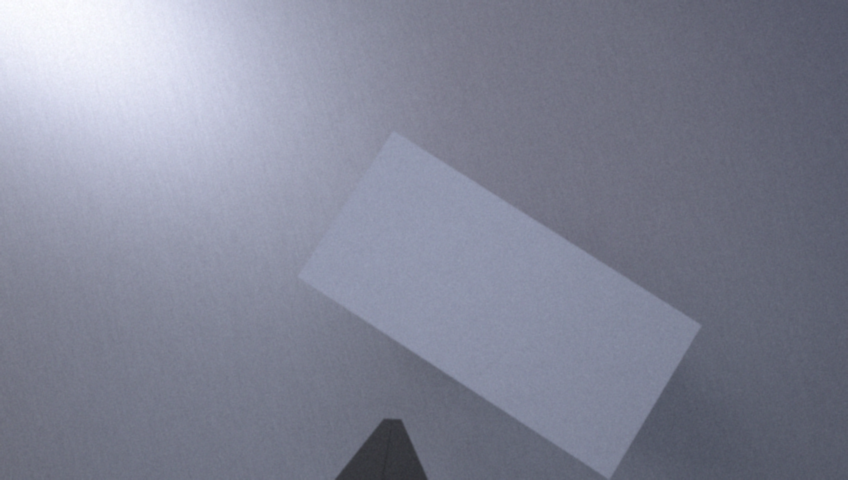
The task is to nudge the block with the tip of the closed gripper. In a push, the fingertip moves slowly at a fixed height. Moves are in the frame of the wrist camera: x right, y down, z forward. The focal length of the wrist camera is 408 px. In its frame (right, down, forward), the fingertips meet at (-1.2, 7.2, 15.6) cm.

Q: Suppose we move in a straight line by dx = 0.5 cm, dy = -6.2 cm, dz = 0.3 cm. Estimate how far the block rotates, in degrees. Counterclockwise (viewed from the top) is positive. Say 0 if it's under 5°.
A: -24

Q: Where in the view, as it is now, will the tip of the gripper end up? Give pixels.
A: (405, 265)

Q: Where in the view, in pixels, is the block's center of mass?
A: (483, 293)

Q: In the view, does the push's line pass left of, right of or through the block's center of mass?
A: Left of it

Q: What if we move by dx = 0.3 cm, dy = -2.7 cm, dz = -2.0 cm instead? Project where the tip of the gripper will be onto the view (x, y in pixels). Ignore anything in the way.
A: (396, 374)

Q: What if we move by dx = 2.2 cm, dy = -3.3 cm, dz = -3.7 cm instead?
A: (459, 374)

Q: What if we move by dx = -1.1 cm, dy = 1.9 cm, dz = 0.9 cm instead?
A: (366, 464)
